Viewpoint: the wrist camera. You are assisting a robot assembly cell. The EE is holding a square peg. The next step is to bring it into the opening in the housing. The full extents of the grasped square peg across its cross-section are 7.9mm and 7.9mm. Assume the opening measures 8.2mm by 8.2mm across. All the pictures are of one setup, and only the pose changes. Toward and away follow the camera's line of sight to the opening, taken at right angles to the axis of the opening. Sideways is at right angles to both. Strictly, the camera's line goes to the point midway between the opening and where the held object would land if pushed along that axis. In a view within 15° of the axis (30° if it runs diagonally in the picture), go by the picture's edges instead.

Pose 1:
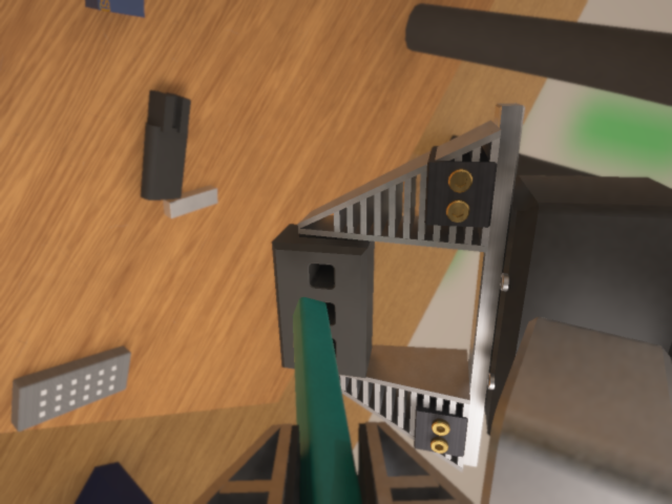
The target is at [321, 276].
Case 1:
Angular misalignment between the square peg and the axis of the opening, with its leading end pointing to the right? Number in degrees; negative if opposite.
-17
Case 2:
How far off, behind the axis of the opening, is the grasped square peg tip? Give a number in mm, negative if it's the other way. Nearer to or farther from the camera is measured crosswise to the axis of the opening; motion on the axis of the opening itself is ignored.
+3
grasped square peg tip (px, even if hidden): [309, 310]

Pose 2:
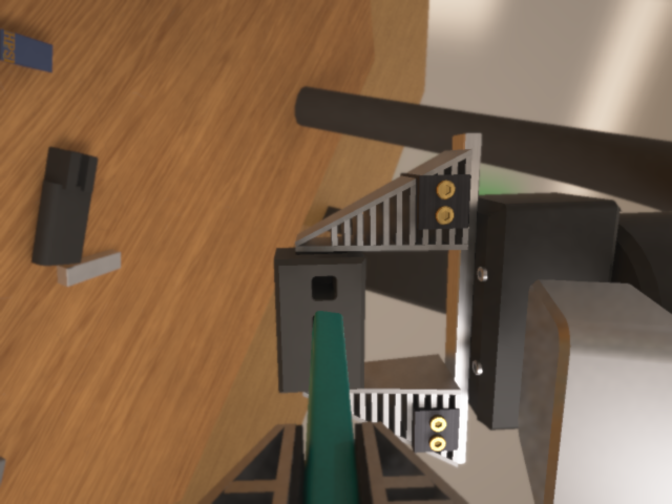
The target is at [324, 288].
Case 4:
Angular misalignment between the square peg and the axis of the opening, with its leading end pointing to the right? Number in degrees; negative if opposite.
+4
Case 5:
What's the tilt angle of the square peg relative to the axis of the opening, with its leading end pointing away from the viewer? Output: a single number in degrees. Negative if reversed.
-5
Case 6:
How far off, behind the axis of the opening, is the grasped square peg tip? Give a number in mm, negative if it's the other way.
+4
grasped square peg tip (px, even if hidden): [327, 323]

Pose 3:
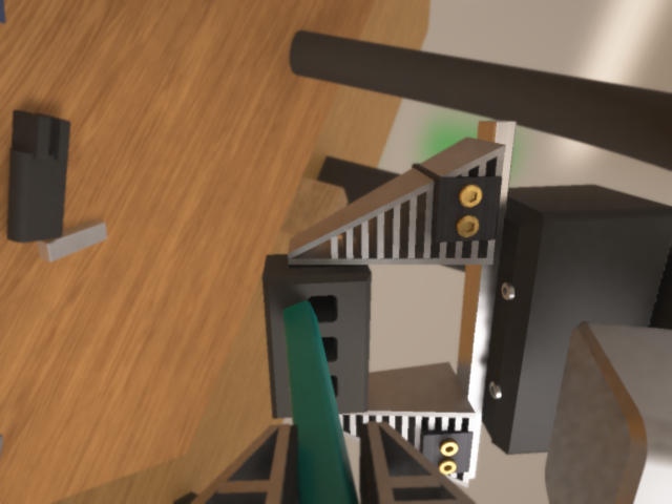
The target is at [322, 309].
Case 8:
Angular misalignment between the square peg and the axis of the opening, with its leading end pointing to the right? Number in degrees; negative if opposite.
-4
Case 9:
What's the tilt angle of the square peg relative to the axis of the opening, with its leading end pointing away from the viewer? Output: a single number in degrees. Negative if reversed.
-2
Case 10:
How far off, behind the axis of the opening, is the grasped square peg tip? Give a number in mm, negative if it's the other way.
+1
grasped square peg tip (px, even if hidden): [300, 315]

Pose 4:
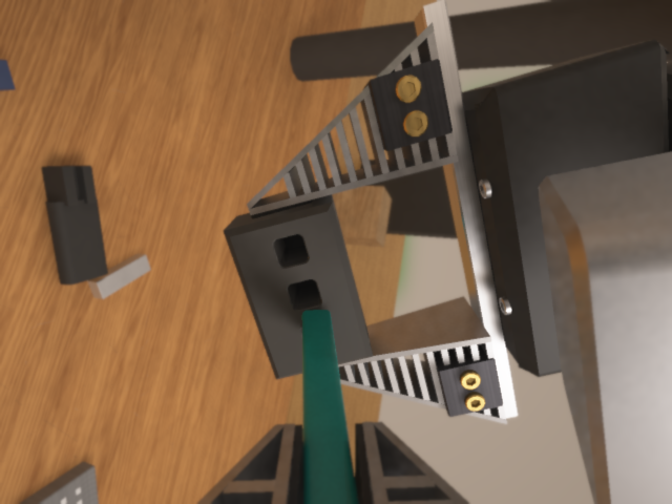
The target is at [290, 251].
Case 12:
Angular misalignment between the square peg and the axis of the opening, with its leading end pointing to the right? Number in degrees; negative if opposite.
-3
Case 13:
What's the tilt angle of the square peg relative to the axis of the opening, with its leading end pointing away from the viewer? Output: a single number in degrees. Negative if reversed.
-1
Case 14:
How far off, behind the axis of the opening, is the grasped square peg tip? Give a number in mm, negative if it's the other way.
+19
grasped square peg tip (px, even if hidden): [316, 321]

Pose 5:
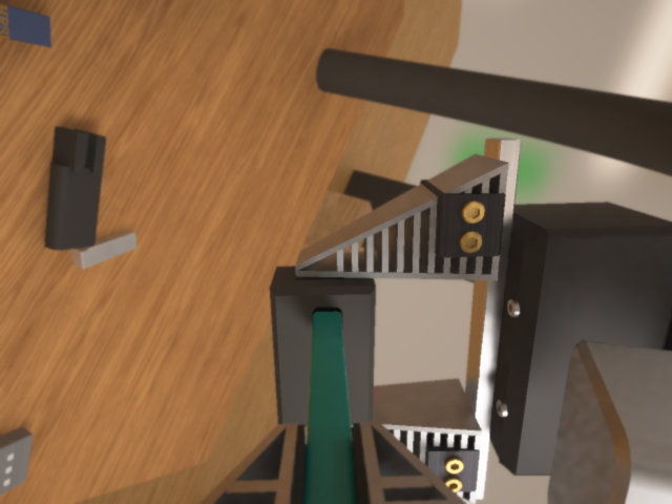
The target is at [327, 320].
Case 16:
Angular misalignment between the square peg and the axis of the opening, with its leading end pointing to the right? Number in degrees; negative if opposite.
0
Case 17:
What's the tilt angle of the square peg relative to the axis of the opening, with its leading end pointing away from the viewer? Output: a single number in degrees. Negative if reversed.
0
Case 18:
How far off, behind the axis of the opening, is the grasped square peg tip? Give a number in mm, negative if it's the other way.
0
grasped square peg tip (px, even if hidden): [327, 323]

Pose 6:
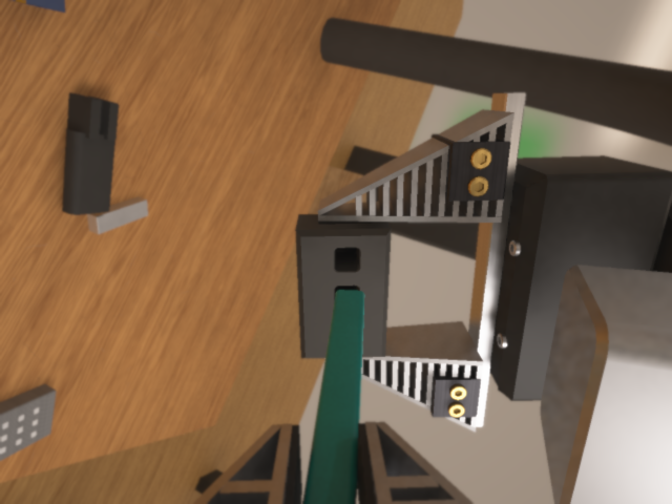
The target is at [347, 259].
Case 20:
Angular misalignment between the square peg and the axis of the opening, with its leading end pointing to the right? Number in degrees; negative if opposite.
+7
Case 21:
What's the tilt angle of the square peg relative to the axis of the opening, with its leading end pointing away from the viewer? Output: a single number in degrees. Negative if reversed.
-5
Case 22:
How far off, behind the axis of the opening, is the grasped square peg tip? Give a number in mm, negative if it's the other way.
+4
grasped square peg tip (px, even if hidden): [350, 301]

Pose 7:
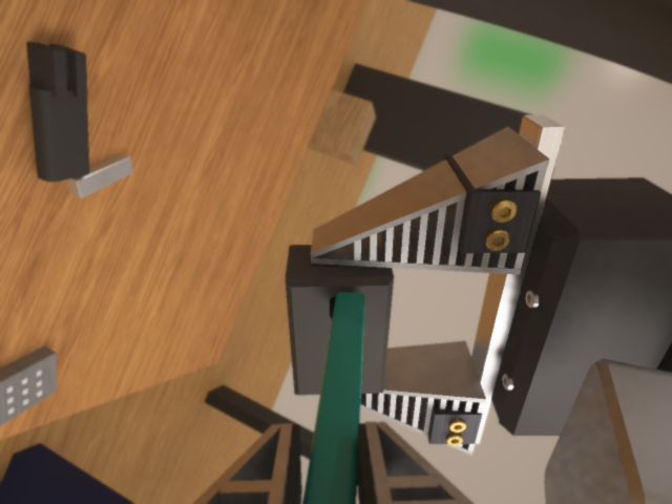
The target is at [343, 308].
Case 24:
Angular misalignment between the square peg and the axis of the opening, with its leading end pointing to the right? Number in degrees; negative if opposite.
+6
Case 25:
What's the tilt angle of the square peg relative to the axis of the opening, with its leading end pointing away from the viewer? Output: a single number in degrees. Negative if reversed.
+7
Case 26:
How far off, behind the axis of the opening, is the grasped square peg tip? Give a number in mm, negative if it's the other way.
-3
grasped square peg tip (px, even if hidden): [350, 304]

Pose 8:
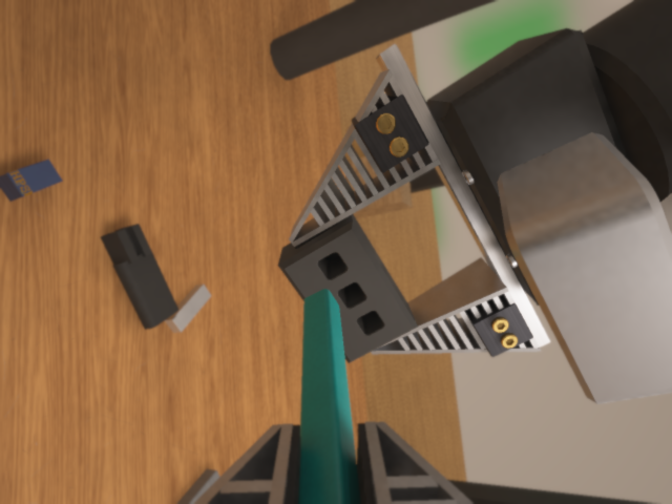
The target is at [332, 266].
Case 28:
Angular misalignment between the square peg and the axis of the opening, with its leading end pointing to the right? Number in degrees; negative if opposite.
-1
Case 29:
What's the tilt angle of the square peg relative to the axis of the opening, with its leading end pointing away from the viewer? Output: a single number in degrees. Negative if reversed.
-5
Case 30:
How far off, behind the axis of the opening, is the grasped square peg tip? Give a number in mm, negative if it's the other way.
-1
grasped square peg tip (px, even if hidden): [321, 303]
